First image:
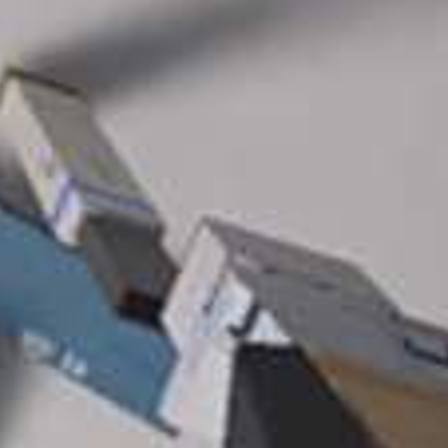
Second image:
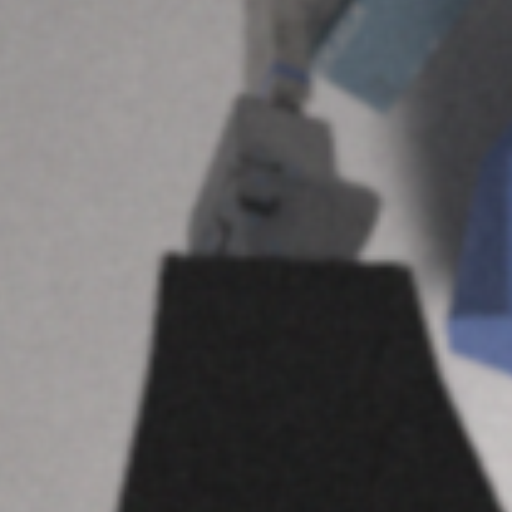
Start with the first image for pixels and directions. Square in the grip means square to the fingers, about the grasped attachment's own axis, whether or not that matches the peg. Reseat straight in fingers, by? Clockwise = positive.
-17°

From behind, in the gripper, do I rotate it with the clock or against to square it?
against

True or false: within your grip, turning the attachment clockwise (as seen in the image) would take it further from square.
True

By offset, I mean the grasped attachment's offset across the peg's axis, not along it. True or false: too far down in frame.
False

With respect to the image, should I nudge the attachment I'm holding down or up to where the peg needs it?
down

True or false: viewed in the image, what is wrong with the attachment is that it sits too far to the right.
True
